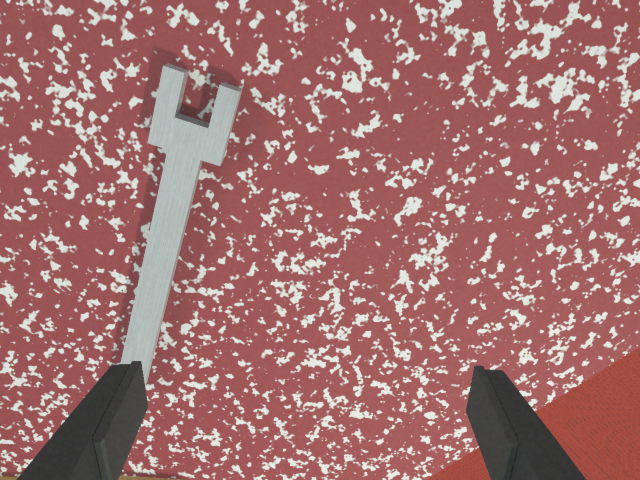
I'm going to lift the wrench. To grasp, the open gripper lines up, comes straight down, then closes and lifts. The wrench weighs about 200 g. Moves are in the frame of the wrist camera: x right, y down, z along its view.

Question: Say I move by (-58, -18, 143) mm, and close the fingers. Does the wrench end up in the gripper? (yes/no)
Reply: yes

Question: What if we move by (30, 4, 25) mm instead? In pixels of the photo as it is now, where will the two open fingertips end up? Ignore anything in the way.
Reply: (293, 373) and (554, 377)

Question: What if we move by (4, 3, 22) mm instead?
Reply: (191, 369) and (459, 373)

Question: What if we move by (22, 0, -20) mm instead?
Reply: (235, 416) and (632, 421)
